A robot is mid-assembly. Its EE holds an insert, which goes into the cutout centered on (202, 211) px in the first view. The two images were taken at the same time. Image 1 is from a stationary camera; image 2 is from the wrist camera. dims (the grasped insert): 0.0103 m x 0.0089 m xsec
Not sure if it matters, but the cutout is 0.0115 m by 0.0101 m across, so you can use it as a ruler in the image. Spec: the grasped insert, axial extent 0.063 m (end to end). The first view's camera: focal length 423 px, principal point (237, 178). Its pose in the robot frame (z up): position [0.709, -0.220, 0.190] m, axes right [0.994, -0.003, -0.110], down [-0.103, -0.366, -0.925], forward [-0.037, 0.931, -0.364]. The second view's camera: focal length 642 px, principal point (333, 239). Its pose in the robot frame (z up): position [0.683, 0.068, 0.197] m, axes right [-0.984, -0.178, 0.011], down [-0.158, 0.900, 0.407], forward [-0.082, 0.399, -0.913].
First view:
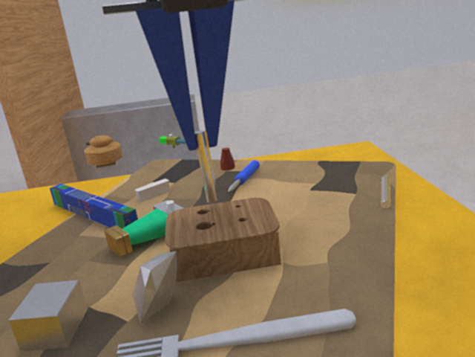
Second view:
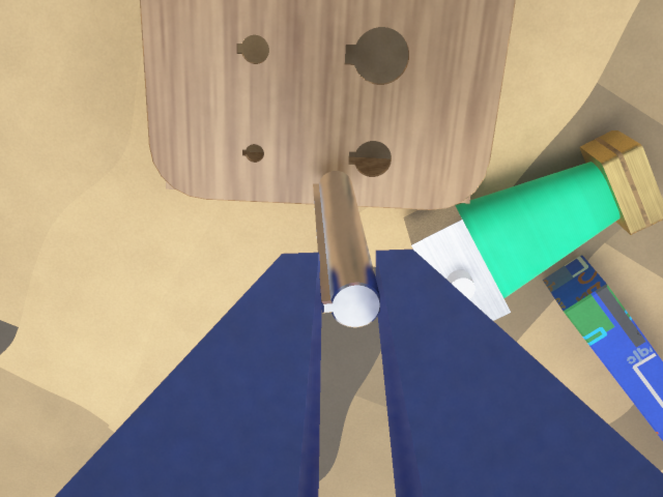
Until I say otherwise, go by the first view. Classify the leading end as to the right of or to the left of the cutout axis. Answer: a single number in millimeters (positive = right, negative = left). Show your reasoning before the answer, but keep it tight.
Leading end at (212, 200), cutout at (202, 211)
Gap along the axis ≈ 6.5 mm
Pushed straight in, it lands at (213, 207)
Its miss has a component of 11.1 px right
Scale that way ≈ 1.14 px/mm
Offset = 11.1 / 1.14 = 9.7 mm
=> 9.7
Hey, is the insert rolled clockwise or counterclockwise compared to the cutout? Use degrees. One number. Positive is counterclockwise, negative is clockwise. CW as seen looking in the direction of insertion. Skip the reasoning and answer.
5
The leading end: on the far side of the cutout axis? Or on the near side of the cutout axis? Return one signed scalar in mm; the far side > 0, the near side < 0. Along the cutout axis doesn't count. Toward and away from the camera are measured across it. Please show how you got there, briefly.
The first view: leading end at (212, 200), cutout at (202, 211)
The second view: leading end at (335, 186), cutout at (372, 159)
Let g be the gap along the axis, d the offset away from the first view's camera, and s the offset to the right in the first view
s ≈ 9.8 mm
In the first view it looks 8.3 mm out along the axis: 0.91 g + 0.43 d - 0.01 s = 8.3
In the second view it looks 4.7 mm out along the axis: 0.3 g + 0.91 d - 0.28 s = 4.7
Solving: g = 6.4 mm, d = 6.1 mm
=> 6.1
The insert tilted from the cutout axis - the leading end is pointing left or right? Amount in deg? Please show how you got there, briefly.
Leading end at (212, 200)
50 mm back along its center line: (201, 147)
If it were straight, that would be at (204, 146)
The difference has a component of 2.5 px left
At about 1.19 px/mm, that's 2.5 / 1.19 = 2.1 mm
Its rear end leans asin(2.1 / 50) = 2° that way, so its leading end points right
=> 2° right
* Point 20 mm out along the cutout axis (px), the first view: (199, 190)
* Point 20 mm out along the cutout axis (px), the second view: (378, 183)
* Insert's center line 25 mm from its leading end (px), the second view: (341, 222)
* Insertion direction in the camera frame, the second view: [-0.01, -0.41, 0.91]
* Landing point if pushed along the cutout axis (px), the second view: (335, 178)
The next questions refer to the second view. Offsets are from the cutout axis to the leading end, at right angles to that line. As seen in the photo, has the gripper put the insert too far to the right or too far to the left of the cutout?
It has put it too far to the left.
